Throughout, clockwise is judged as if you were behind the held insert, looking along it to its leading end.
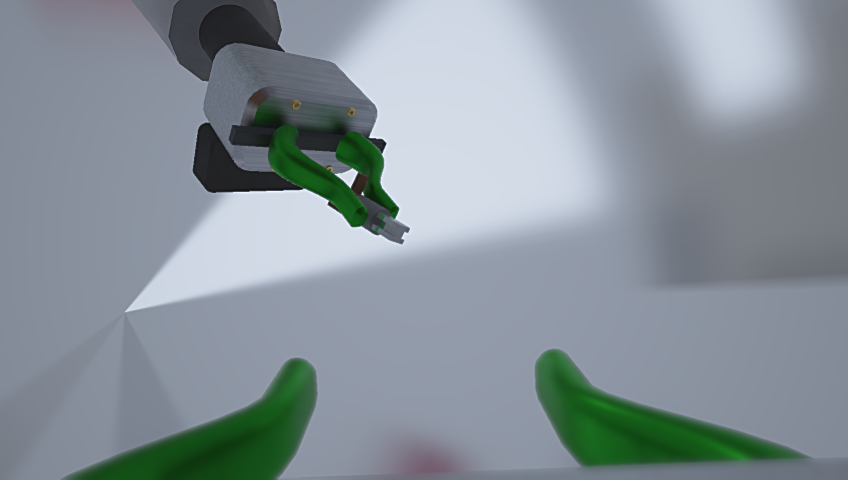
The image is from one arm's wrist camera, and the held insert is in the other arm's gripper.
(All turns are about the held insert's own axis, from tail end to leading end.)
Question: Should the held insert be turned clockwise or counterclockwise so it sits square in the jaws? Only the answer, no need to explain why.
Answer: Clockwise
